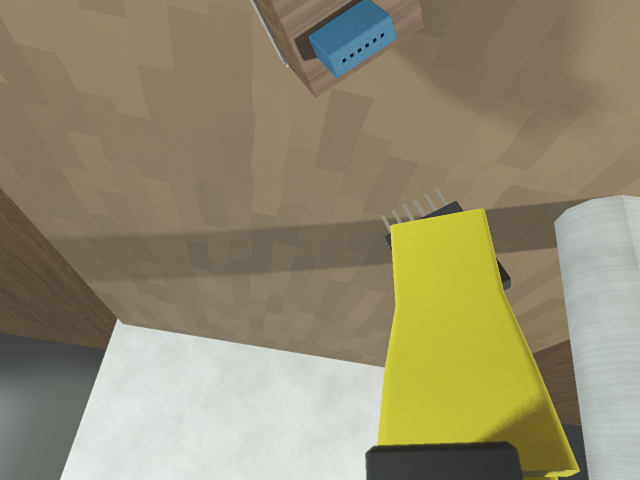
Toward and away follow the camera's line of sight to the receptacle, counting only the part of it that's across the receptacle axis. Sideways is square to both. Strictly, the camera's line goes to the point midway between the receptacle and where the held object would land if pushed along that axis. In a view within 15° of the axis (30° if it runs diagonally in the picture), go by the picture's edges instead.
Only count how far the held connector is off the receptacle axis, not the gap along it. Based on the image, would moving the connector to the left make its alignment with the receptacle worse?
Yes
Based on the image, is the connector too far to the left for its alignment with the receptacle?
Yes
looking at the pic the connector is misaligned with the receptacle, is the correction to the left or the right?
to the right
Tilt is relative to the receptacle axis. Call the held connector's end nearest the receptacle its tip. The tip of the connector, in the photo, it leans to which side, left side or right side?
right
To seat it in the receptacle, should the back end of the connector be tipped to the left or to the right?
right
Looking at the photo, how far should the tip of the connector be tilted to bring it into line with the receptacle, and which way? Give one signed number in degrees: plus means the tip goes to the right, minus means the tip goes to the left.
-7°
